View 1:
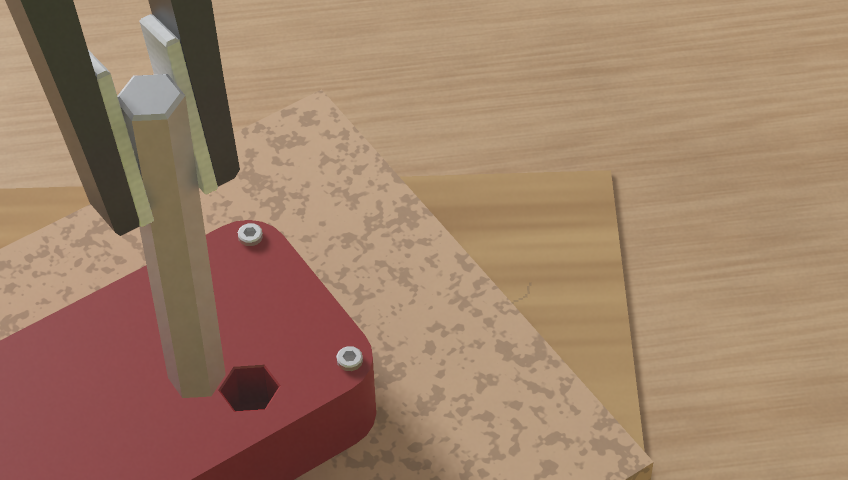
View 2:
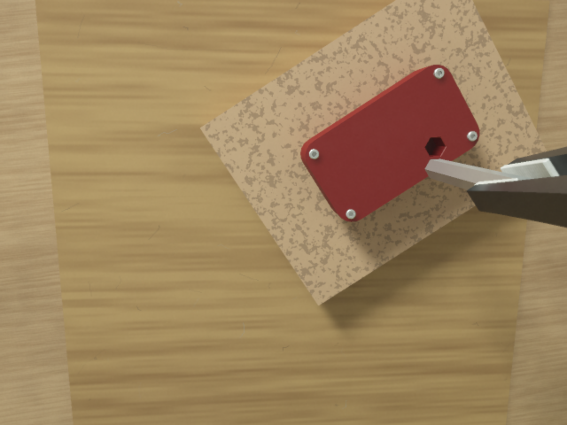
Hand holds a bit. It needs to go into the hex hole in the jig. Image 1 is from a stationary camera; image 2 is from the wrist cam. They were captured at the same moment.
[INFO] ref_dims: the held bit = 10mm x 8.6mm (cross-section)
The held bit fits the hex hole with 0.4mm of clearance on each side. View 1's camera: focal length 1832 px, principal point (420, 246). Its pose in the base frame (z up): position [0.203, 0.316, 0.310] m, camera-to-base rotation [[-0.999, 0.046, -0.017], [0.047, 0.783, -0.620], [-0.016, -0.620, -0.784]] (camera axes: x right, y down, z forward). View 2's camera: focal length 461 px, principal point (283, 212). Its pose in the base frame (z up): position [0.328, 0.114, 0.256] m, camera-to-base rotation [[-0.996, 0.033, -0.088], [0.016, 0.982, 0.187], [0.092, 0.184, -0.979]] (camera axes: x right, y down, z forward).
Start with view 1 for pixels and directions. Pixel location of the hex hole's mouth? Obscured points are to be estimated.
(249, 388)

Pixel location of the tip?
(197, 378)

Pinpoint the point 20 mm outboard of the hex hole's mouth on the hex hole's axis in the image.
(239, 324)

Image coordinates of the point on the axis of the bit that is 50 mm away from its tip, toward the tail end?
(167, 198)

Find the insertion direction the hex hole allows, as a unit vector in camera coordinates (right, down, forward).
[0.02, 0.62, 0.78]

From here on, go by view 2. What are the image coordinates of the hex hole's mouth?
(435, 147)

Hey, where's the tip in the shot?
(434, 168)

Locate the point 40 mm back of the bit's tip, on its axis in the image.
(479, 180)

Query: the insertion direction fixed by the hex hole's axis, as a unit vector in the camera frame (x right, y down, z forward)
[-0.09, -0.18, 0.98]

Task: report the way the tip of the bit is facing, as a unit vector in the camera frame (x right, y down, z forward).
[-0.11, -0.21, 0.97]

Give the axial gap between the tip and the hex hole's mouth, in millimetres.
17 mm

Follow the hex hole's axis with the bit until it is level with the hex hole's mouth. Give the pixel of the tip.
(420, 165)

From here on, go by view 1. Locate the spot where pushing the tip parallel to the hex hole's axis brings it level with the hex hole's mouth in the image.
(207, 431)

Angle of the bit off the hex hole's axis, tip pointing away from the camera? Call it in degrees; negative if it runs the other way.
2

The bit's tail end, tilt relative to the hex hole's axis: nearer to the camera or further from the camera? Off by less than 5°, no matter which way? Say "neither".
neither

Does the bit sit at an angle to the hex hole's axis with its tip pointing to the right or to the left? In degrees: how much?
left, 1°

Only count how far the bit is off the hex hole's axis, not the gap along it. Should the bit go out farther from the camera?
Yes

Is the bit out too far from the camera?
No
